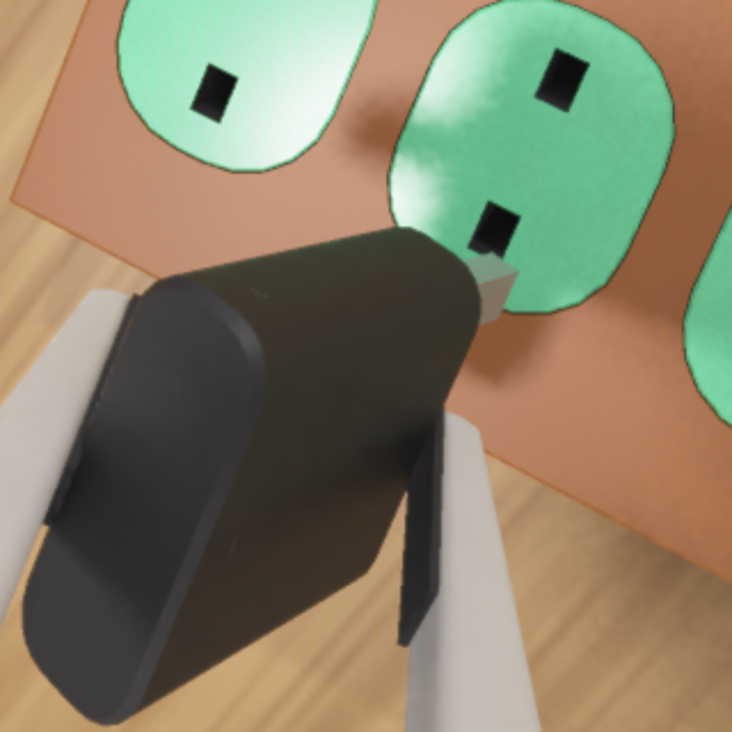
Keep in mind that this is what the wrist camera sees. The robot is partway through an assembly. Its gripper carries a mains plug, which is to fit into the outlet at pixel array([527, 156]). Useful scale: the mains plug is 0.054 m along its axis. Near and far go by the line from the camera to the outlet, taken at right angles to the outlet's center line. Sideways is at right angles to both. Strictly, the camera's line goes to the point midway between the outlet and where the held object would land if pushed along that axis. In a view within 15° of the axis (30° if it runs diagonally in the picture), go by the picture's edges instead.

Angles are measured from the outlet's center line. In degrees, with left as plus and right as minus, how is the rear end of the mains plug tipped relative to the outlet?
+20°
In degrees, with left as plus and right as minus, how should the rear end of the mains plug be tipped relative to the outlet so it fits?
-20°
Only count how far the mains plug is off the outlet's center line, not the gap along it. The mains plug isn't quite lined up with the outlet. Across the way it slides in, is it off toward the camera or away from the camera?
away
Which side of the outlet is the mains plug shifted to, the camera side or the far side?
The far side, 21 mm.
